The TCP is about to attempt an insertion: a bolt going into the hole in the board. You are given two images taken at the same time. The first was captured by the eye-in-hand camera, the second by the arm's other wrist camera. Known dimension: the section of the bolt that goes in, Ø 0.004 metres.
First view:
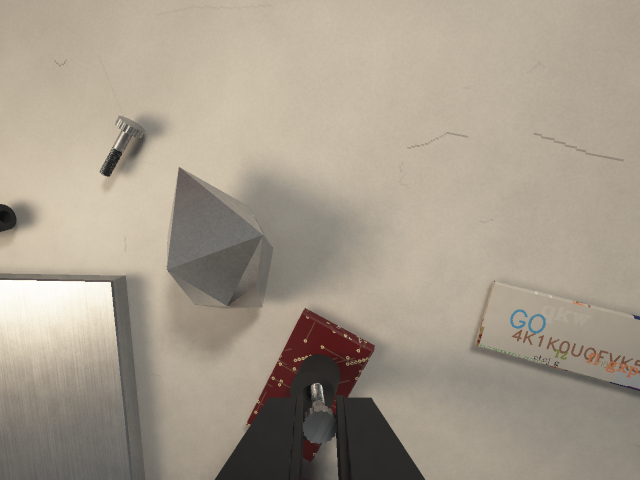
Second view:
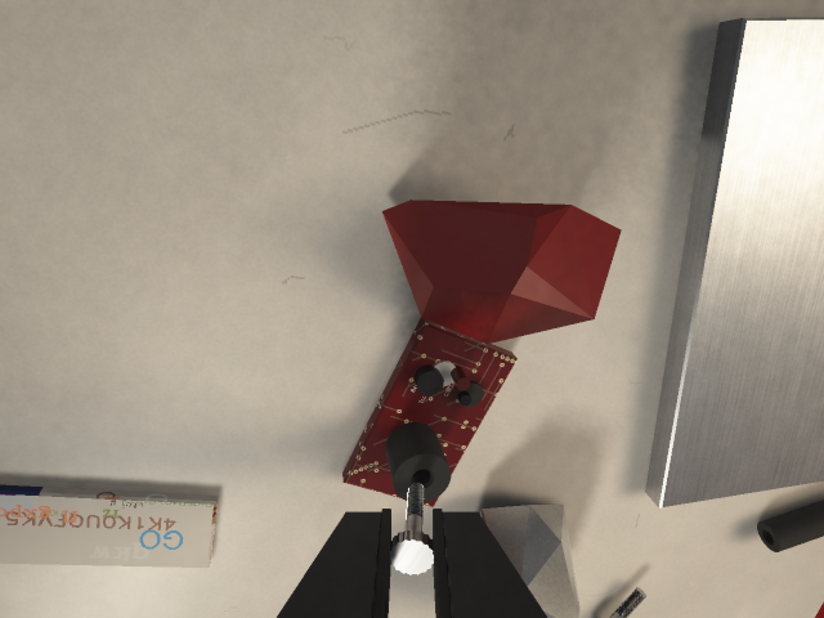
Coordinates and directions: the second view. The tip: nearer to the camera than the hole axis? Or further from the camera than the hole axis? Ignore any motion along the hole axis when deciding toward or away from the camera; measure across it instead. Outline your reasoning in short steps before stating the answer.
The second view: tip at [416, 488], hole at [422, 478]
The first view: tip at [316, 388], hole at [311, 393]
Let g be the gap along the axis, d the offset away from the second view's camera, and s the offset to the right in the second view
s ≈ -2.1 mm
In the second view it looks 1.7 mm out along the axis: 0.64 g + 0.77 d + 0.01 s = 1.7
In the first view it looks -2.0 mm out along the axis: 0.51 g - 0.71 d + 0.48 s = -2.0
Solving: g = 0.5 mm, d = 1.8 mm
Final answer: further
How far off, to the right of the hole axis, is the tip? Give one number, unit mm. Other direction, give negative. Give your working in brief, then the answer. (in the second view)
Tip at [416, 488], hole at [422, 478]
Gap along the axis ≈ 0.5 mm
Pushed straight in, it lands at [415, 487]
Its miss has a component of 8.7 px to the left
Scale that way ≈ 4.1 px/mm
Offset = 8.7 / 4.1 = 2.1 mm
Final answer: -2.1
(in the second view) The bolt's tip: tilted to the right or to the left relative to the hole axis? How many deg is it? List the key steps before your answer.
Tip at [416, 488]
20 mm back along its center line: [412, 552]
If it were straight, that would be at [434, 550]
The difference has a component of 21.7 px to the left
At about 4.79 px/mm, that's 21.7 / 4.79 = 4.5 mm
Its tail end leans asin(4.5 / 20) = 13° that way, so its tip points to the right
Final answer: right, 13°
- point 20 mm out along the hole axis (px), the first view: [297, 430]
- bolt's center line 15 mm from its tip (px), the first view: [318, 414]
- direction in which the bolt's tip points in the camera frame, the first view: [-0.05, -0.14, 0.99]
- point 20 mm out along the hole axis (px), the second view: [441, 539]
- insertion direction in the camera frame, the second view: [-0.18, -0.35, 0.92]
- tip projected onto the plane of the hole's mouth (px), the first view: [317, 387]
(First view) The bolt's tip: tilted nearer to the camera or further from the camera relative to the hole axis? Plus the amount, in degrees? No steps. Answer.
further, 5°
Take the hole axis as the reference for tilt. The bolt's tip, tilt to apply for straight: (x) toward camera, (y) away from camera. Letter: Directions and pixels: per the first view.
x
